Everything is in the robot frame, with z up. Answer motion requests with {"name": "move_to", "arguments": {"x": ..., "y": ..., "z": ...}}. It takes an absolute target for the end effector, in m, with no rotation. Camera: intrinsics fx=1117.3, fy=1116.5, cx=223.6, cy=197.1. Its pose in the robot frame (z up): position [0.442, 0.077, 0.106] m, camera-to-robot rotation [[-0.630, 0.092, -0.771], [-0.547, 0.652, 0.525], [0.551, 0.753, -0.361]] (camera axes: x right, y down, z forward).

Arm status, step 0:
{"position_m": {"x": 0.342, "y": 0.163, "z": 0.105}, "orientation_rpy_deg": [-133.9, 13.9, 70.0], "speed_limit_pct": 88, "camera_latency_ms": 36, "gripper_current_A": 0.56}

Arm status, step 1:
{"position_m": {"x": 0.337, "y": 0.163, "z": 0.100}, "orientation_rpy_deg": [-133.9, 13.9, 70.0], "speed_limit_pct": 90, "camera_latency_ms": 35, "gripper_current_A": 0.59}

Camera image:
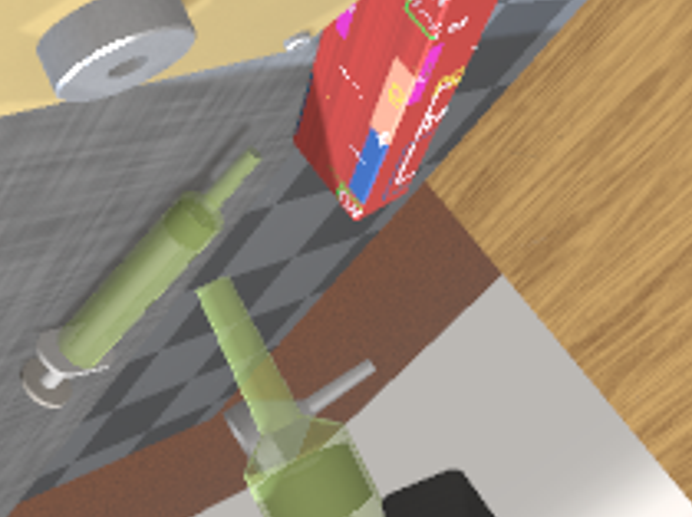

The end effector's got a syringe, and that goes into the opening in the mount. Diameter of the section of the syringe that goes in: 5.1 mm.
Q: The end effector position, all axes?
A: {"x": 0.337, "y": 0.163, "z": 0.100}
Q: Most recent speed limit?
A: 90%
